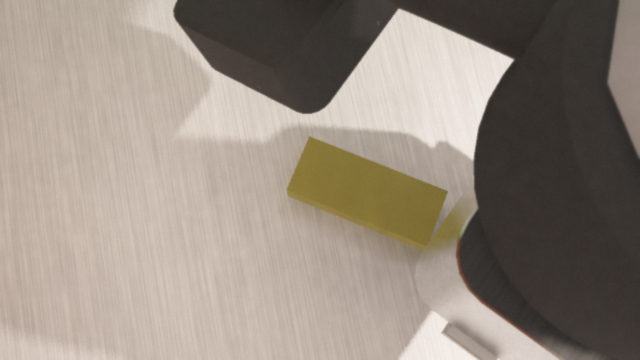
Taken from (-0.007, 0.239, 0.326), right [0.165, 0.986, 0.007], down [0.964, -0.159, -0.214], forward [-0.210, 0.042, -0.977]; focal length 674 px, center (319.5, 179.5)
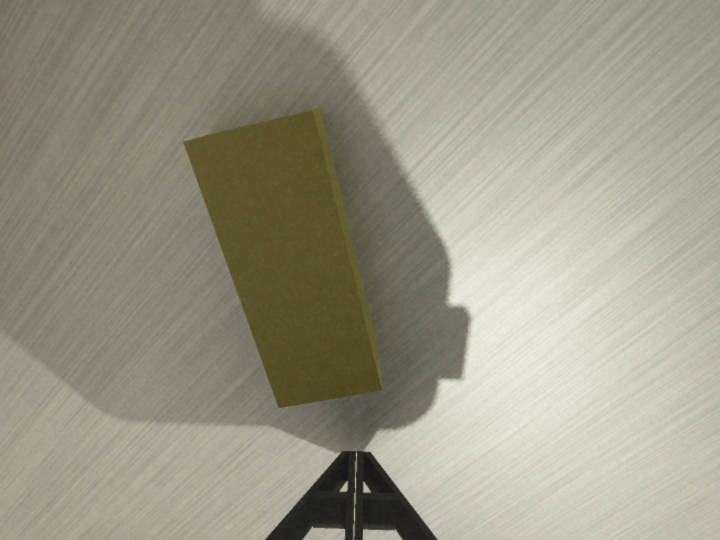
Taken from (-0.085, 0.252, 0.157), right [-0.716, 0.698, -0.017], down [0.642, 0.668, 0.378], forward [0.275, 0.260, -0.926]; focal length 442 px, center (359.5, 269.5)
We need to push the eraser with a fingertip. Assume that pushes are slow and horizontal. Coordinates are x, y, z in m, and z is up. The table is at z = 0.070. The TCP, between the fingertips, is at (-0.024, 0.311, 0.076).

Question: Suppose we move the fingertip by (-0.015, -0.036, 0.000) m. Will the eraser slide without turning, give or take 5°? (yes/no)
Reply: no
